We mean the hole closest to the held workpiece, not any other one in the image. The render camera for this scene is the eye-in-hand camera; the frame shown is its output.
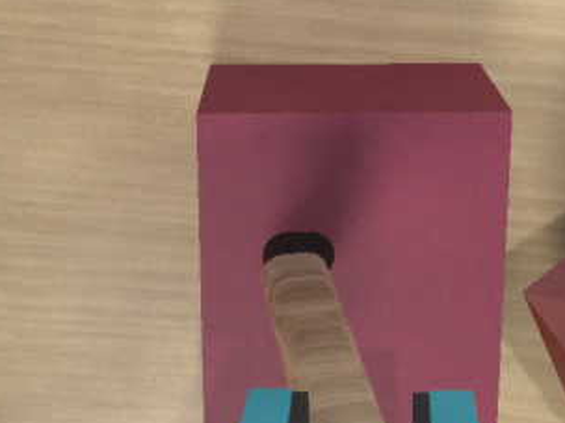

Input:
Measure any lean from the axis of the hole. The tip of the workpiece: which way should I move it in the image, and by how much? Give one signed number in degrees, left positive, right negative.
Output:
-8.7°
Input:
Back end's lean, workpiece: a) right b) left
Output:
a
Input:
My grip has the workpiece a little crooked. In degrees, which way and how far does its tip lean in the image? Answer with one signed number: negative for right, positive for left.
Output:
8.7°
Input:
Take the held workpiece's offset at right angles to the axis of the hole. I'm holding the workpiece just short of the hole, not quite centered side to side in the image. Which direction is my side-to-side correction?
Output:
Rightward.
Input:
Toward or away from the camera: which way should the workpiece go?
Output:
Toward the camera
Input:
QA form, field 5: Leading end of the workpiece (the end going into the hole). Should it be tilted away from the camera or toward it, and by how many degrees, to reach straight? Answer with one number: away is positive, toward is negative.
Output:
5.1°
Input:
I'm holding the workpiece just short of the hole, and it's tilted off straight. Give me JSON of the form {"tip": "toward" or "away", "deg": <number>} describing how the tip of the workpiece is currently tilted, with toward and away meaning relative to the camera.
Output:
{"tip": "toward", "deg": 5.1}
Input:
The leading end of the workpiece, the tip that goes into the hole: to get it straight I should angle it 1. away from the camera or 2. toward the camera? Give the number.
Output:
1
